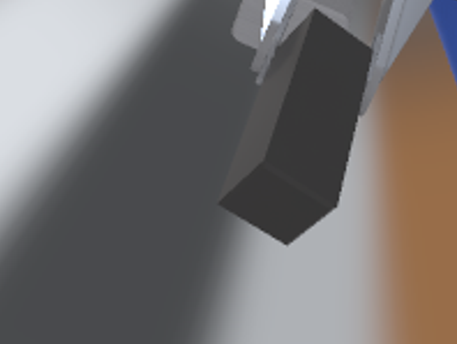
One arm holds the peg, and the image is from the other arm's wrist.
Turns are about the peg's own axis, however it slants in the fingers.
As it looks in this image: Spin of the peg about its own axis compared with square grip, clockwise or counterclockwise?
Clockwise
